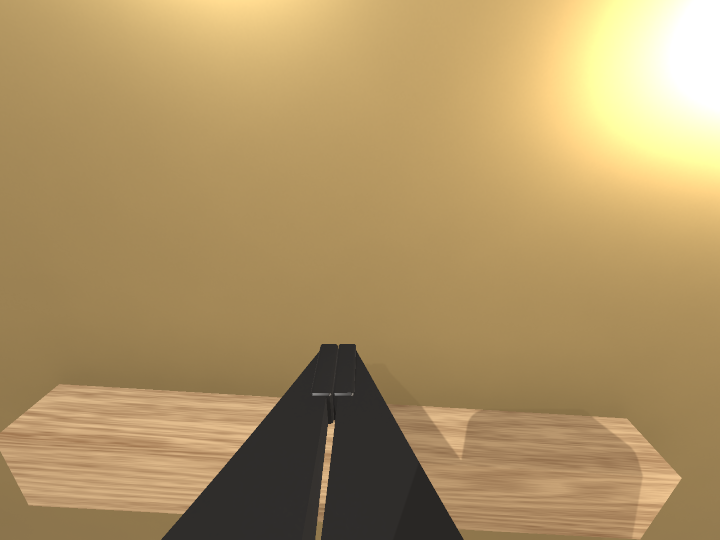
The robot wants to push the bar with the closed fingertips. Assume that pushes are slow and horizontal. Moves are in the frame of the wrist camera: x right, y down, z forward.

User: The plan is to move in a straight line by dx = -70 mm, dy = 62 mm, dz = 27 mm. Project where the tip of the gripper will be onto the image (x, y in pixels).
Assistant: [181, 483]

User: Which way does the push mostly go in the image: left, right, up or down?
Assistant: left

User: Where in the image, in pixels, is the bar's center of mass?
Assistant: [342, 459]

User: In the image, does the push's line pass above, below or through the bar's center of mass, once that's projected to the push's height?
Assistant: Above it

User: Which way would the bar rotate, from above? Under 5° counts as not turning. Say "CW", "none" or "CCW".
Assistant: CCW
